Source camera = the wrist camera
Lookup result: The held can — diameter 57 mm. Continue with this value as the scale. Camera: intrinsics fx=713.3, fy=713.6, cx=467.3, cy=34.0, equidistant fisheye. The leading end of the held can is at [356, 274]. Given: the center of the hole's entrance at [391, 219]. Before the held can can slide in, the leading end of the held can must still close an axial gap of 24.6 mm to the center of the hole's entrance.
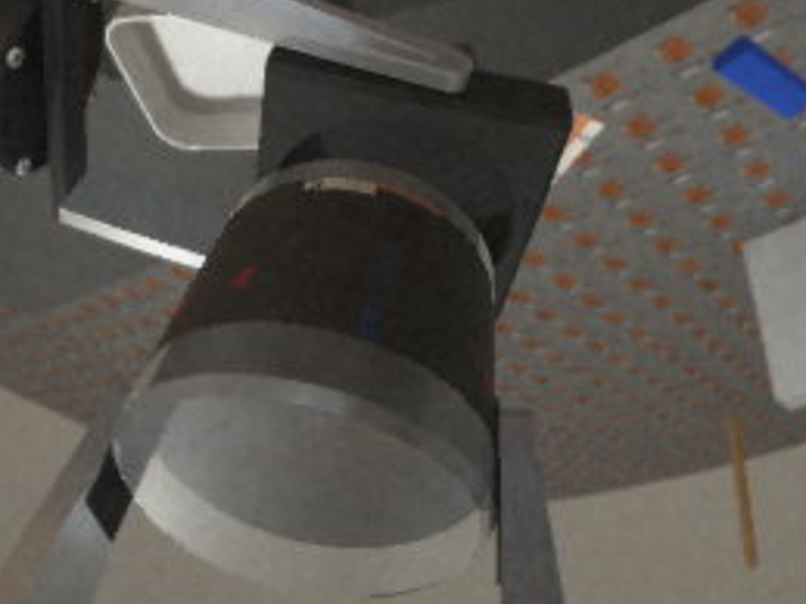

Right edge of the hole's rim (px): [512, 236]
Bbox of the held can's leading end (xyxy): [234, 164, 483, 364]
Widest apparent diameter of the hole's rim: 247 px
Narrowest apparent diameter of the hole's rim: 180 px
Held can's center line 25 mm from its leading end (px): [335, 356]
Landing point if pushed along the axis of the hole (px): [369, 198]
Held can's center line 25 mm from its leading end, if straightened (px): [340, 371]
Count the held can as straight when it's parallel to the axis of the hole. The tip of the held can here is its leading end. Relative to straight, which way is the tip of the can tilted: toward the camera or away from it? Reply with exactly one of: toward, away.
away
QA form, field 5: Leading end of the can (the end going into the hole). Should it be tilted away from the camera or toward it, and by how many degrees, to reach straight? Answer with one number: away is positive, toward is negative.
-9°
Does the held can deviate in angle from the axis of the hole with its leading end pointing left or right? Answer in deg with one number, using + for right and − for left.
+3
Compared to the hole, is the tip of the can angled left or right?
Right.
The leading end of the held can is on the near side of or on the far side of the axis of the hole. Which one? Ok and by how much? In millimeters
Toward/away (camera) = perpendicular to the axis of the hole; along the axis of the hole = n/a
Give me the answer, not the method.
Near side, 5.5 mm
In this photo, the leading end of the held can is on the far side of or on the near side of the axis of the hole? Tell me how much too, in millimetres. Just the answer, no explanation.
Near side, 5.5 mm
